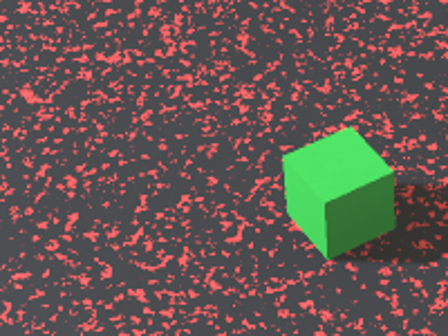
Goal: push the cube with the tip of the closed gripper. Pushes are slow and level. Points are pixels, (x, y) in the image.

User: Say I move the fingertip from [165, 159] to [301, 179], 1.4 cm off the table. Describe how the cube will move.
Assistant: It slides along with almost no turn.
